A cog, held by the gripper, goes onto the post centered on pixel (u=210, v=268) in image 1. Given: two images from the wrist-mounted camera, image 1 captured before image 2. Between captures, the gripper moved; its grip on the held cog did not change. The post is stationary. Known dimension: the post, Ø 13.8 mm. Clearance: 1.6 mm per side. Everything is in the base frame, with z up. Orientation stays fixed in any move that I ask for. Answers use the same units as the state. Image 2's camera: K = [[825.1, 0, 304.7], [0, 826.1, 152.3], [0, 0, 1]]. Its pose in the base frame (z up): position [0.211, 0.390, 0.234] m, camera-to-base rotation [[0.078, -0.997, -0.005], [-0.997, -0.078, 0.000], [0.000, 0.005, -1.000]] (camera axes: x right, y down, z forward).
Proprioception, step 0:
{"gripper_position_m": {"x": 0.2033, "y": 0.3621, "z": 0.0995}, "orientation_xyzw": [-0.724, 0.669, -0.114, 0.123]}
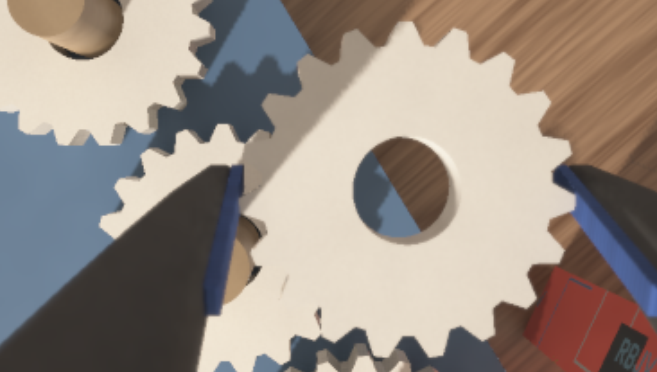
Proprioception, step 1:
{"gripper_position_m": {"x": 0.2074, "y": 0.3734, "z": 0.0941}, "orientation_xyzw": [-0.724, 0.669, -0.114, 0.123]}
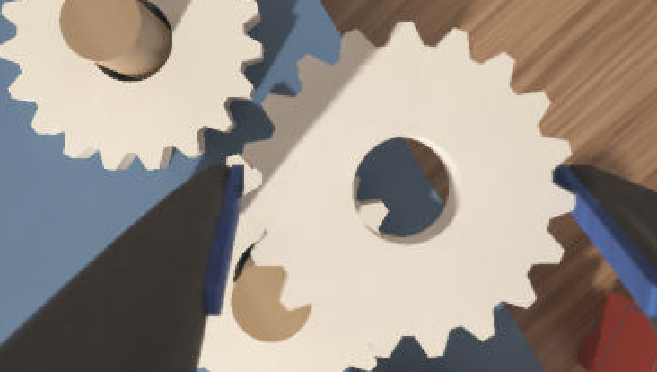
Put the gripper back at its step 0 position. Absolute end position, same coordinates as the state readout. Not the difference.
{"x": 0.2033, "y": 0.3621, "z": 0.0995}
